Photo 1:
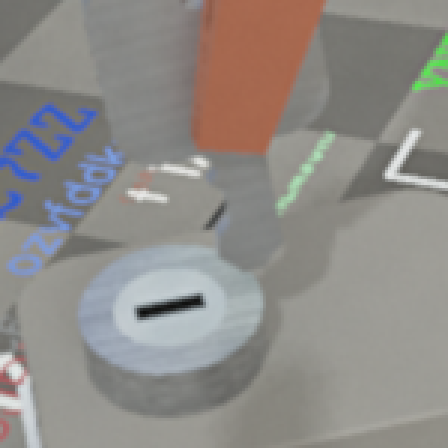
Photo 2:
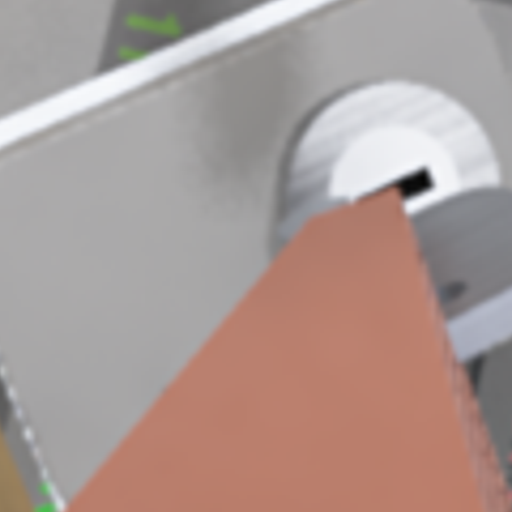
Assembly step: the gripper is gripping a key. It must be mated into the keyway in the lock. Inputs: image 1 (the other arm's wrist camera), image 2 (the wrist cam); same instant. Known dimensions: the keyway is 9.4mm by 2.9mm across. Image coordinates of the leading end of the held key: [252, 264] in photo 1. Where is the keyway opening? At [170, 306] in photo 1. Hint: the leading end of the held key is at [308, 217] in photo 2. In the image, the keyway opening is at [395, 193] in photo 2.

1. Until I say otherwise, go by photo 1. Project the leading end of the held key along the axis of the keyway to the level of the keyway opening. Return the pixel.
[256, 304]

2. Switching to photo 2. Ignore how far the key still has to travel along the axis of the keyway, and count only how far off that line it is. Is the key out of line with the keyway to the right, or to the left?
left

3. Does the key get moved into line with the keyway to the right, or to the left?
right

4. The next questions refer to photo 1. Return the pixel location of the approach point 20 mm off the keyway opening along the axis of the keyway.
[155, 189]

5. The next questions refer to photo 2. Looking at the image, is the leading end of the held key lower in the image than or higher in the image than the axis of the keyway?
Lower

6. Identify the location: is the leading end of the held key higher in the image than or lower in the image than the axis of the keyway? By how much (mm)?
Lower, 1.7 mm

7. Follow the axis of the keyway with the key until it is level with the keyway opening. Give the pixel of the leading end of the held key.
[296, 210]

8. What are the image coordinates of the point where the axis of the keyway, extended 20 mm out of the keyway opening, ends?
[440, 210]

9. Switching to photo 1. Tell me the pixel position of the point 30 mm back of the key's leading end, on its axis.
[210, 65]

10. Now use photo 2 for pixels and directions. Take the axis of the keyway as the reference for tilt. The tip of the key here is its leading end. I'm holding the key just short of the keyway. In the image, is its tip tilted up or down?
Up

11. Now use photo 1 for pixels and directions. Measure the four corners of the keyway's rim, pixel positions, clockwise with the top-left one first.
[133, 306], [202, 292], [206, 306], [137, 321]

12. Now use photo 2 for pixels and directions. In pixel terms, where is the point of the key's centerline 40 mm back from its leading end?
[449, 309]

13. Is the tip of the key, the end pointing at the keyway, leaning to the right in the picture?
No

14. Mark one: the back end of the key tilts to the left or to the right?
right

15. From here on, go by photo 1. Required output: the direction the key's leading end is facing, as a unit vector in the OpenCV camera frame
[0.19, 0.90, 0.40]

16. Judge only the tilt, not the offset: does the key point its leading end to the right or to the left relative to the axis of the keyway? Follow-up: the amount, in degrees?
Right, 5.4°

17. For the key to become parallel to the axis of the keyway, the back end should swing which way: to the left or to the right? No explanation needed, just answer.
Right
